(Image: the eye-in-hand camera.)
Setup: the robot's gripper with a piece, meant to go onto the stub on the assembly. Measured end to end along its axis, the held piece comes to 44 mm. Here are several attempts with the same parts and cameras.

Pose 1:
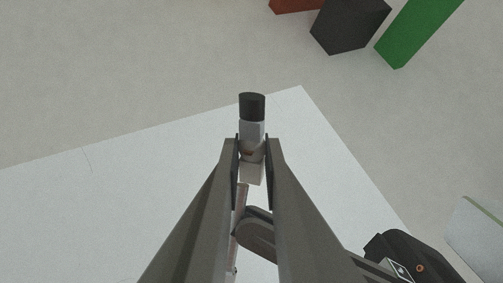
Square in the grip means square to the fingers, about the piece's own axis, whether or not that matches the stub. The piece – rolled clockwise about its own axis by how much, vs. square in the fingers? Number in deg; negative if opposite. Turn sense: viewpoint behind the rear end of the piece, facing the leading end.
17

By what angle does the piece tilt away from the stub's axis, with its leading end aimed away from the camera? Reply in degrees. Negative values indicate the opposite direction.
17

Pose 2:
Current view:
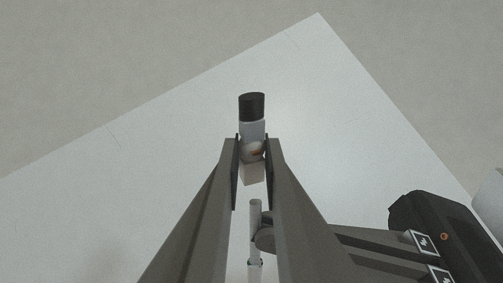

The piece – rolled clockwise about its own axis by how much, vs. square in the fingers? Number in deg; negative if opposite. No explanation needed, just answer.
-20

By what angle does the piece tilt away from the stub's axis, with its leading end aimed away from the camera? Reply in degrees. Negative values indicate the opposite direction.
0

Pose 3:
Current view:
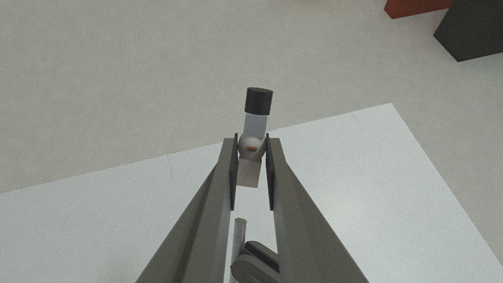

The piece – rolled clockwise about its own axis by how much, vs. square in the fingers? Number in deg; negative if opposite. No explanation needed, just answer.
3

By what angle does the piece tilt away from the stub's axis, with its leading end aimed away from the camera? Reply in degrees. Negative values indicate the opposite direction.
2

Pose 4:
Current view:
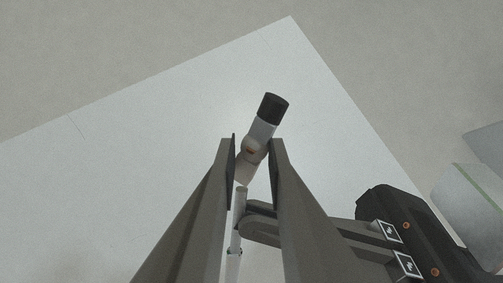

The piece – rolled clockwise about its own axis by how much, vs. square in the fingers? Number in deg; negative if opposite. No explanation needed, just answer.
25

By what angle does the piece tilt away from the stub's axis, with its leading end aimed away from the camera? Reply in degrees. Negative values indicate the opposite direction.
-2
